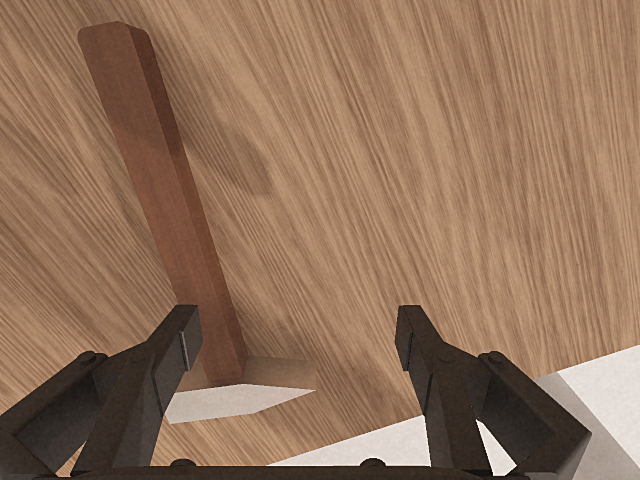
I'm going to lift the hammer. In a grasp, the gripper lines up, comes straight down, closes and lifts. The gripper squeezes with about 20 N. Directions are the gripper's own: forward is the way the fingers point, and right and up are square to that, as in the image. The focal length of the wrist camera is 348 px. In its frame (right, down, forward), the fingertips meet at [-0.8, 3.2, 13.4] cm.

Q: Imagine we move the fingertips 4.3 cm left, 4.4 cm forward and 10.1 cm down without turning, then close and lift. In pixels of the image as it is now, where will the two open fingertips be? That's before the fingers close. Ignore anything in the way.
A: [174, 415] and [296, 414]

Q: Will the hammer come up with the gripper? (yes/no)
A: no
